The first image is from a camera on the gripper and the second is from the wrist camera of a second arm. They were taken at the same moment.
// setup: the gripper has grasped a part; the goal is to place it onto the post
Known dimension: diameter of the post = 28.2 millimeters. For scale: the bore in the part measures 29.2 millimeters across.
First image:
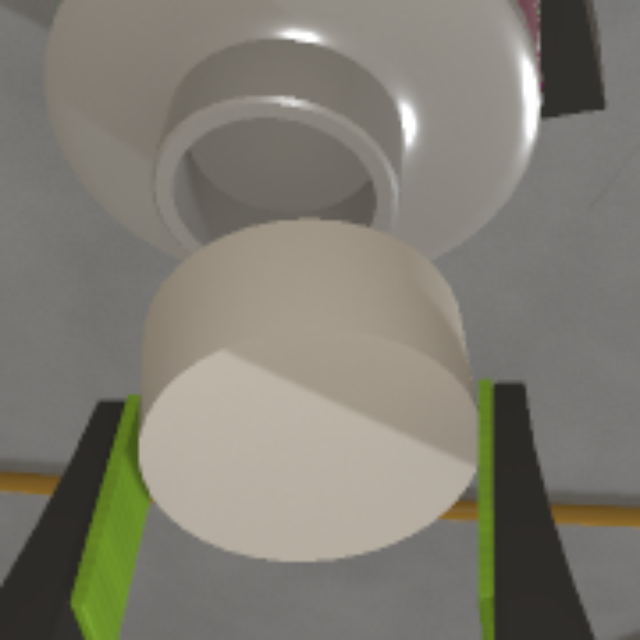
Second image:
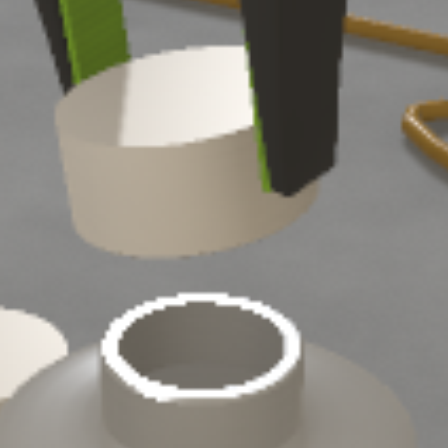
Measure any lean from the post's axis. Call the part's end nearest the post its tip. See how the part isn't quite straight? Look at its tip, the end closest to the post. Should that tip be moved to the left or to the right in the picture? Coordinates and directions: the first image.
Right
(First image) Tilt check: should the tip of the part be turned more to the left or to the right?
right
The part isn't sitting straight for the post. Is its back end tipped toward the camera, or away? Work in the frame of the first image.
Toward
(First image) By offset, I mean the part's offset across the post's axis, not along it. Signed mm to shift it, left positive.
5 mm
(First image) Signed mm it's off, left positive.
-5 mm
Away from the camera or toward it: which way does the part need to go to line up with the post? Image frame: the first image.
toward
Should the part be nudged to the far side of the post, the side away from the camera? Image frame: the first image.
No
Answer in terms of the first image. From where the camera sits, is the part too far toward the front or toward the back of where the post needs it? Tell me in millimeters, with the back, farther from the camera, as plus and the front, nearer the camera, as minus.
+2 mm
